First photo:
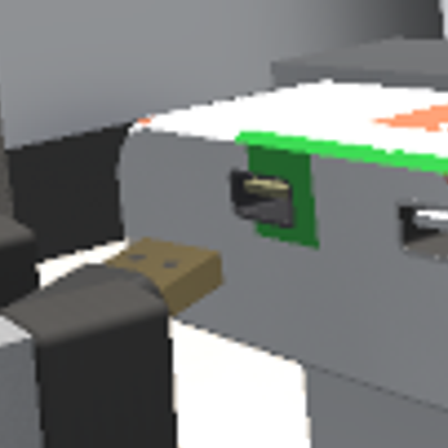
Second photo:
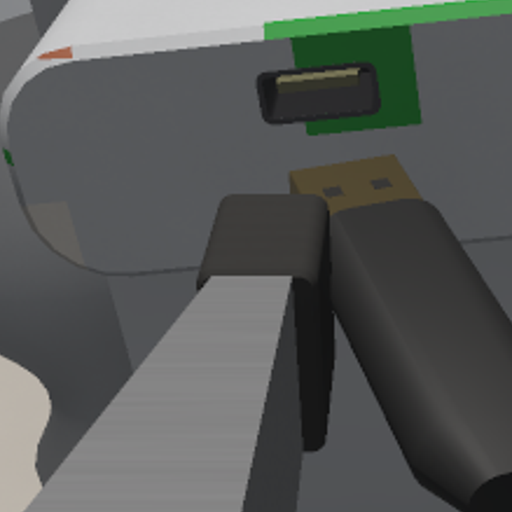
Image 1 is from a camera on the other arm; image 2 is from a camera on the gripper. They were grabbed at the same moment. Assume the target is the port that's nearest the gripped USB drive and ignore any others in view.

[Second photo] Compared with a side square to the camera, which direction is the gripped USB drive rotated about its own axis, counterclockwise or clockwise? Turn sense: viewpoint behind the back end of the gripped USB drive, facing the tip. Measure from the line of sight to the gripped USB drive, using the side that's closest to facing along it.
Clockwise
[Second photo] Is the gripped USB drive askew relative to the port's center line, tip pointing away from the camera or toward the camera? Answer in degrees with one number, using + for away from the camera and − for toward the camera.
-2
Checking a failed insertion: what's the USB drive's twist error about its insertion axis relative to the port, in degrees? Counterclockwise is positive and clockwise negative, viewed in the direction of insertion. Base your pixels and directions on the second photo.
-6°
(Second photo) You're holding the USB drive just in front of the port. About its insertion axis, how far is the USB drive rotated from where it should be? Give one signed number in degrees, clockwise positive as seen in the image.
+6°
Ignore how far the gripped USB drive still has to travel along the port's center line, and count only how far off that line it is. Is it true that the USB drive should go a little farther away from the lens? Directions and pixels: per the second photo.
No
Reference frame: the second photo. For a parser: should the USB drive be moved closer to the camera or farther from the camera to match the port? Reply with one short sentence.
It should be moved closer to the camera.
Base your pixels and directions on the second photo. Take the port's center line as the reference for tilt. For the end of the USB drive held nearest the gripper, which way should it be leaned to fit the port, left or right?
left
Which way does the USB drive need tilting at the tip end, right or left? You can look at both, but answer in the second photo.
Right
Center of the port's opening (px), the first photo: (261, 198)
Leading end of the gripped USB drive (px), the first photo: (184, 259)
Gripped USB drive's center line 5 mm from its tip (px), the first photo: (159, 275)
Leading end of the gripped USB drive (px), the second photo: (342, 179)
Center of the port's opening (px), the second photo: (318, 93)
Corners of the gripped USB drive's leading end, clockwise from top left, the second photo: (288, 170), (394, 152), (394, 187), (290, 205)
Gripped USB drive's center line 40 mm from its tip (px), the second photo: (472, 409)
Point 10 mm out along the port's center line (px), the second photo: (312, 128)
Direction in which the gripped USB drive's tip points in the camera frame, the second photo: [-0.33, -0.58, 0.75]
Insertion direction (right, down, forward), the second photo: [0.00, -0.53, 0.85]
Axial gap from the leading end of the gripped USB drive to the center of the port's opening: 14.2 mm
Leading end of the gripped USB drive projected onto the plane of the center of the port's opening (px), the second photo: (349, 126)
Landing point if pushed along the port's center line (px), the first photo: (278, 235)
